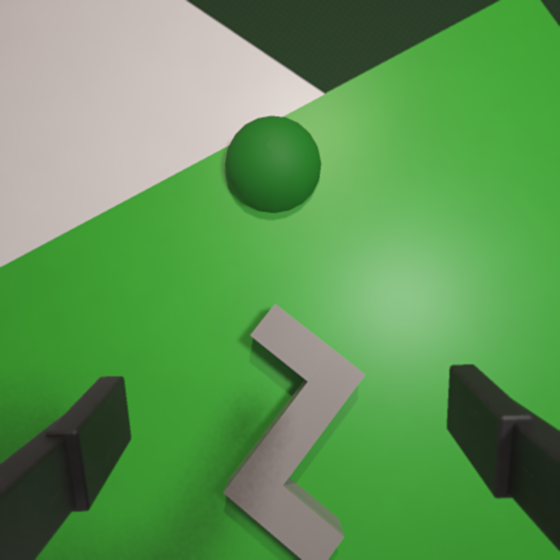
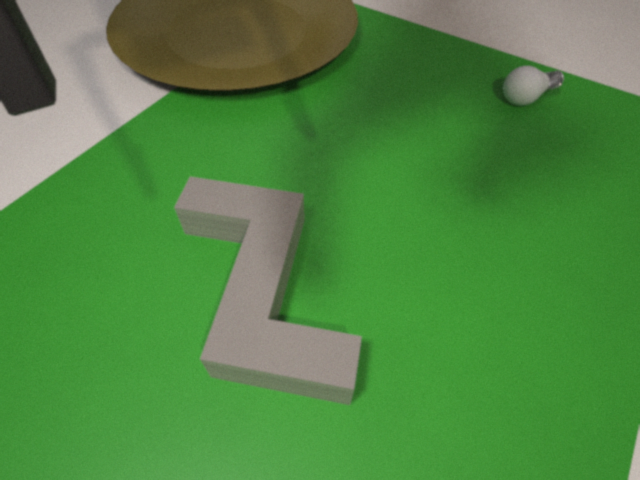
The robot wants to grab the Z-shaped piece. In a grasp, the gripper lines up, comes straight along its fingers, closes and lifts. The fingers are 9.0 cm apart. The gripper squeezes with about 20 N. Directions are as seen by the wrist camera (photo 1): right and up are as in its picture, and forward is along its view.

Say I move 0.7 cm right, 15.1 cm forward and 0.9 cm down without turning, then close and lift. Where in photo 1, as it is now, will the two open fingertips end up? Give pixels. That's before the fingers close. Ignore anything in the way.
(224, 350) and (365, 345)

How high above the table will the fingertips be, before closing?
1.7 cm

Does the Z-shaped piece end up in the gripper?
Yes.

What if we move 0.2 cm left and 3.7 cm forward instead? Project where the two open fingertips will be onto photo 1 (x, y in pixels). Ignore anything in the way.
(159, 377) and (402, 369)

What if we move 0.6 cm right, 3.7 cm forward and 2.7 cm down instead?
(181, 450) and (425, 442)
